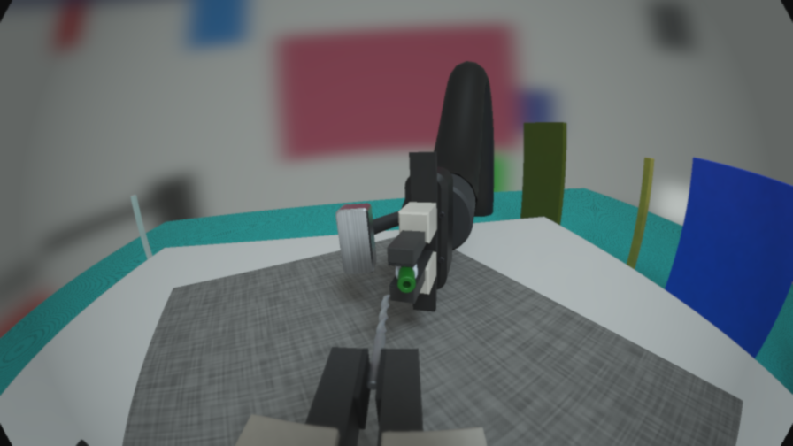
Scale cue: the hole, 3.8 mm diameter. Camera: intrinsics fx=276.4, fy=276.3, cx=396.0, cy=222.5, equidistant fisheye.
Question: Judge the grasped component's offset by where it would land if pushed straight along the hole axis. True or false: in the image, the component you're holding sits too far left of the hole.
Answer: True

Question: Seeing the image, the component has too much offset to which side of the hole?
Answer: The left

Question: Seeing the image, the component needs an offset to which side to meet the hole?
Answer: The right

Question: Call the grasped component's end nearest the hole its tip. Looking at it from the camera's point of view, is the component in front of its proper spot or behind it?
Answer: front

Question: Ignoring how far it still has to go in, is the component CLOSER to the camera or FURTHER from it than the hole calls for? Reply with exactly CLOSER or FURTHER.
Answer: CLOSER

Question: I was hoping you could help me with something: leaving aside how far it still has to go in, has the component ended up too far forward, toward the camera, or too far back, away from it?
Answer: forward
